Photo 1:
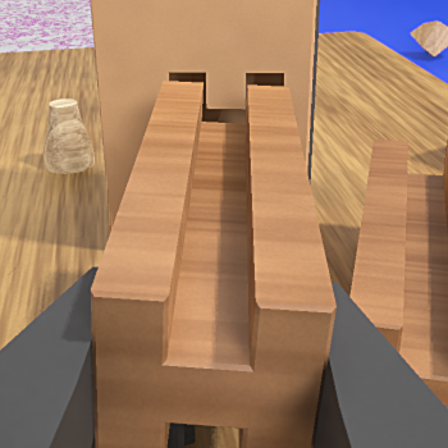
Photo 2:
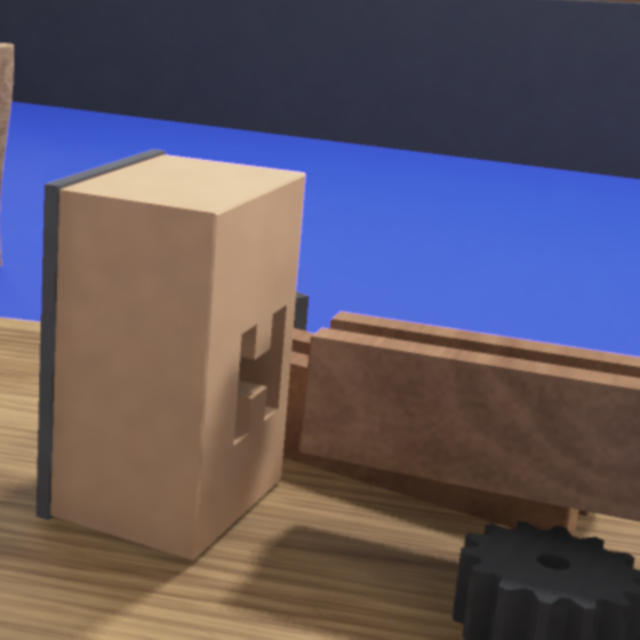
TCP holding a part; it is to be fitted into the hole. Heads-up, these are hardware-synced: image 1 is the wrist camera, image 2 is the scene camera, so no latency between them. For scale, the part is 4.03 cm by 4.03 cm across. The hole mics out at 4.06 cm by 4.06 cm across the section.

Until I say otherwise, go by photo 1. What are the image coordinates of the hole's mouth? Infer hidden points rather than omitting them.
(225, 128)

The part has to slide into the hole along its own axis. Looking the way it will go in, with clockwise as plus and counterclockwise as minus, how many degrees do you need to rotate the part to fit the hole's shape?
-4°

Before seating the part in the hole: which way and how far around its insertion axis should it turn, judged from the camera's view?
counterclockwise 4°

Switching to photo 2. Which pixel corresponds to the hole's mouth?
(260, 373)

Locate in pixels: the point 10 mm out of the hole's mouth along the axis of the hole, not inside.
(288, 379)

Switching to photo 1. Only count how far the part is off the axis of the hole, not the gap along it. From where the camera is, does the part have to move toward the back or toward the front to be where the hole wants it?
back

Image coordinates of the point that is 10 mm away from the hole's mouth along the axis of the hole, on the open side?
(222, 137)

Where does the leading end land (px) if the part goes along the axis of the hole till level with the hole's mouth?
(229, 122)

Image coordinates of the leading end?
(221, 142)

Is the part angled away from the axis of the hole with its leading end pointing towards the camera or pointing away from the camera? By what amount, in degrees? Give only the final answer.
away, 2 degrees

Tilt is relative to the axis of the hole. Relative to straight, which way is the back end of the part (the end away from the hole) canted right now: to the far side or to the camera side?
Camera side

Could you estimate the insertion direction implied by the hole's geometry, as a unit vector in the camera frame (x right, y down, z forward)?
[0.19, -0.46, 0.87]

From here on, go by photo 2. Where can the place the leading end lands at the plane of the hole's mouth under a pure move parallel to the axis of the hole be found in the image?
(262, 366)

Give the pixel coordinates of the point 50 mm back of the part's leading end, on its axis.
(472, 406)

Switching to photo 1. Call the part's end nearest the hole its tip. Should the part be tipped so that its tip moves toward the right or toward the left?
Its tip should move toward the right.

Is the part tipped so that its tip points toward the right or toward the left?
Its tip points toward the left.

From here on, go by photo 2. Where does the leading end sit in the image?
(319, 379)
